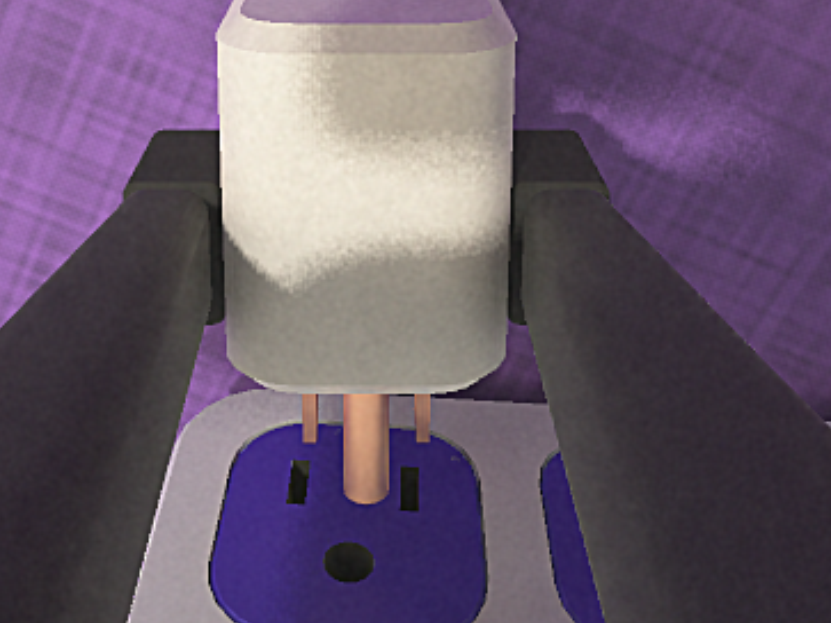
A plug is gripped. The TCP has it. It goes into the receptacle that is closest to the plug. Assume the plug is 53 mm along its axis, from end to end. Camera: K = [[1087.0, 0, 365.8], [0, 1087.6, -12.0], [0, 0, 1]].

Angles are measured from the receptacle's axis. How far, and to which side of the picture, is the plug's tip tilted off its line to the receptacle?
2.4° to the right

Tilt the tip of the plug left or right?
Left

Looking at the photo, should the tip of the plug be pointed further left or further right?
It should be pointed further left.

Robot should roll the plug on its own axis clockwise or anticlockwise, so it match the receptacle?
clockwise

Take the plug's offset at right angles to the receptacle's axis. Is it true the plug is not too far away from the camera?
No

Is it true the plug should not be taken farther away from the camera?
Yes

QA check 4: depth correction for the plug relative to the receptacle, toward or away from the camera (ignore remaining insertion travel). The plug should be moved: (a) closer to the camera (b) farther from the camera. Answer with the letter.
a

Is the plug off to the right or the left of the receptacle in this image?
The right

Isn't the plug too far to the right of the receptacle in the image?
Yes

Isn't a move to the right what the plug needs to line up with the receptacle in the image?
No

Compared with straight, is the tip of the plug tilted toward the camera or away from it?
The tip is tilted 4.5° toward the camera.

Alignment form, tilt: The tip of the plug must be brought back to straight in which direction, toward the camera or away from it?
The tip must be brought back 4.5° away from the camera.

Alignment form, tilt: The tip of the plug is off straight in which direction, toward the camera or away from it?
The tip is off straight by 4.5° toward the camera.
